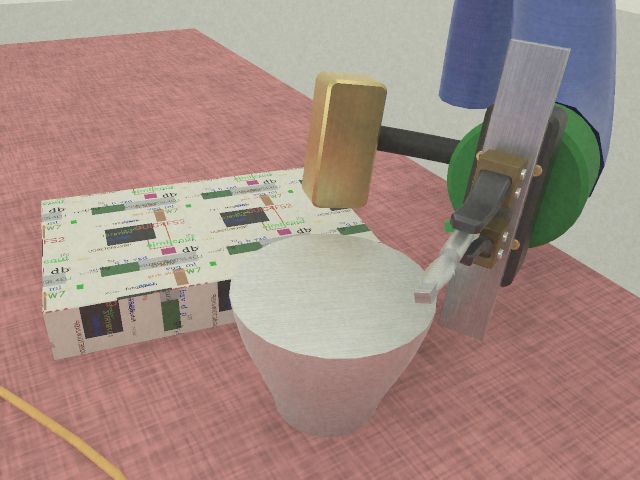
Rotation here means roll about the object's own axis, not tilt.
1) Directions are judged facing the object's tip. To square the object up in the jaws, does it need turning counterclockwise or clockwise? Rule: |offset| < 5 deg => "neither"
Clockwise
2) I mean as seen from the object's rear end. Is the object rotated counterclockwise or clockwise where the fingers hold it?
Clockwise
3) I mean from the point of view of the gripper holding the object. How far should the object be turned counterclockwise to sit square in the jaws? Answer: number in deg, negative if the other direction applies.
18
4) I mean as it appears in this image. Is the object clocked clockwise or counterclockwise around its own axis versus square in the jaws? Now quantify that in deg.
18 deg counterclockwise
